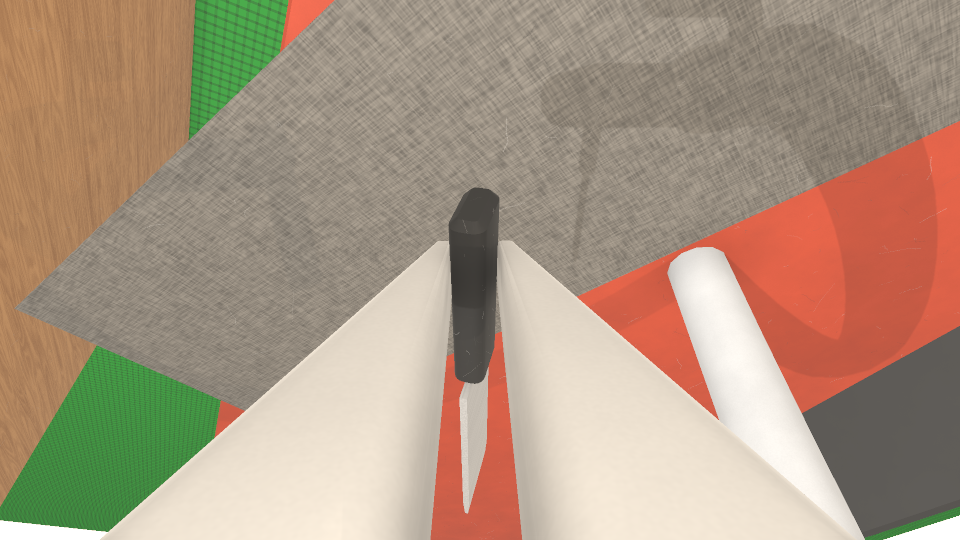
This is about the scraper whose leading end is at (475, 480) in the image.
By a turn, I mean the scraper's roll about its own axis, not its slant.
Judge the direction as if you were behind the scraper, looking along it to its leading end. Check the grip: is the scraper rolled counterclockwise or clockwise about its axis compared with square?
clockwise

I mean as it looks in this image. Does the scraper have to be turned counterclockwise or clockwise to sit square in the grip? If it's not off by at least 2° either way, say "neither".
counterclockwise

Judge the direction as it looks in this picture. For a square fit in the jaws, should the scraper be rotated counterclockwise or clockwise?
counterclockwise
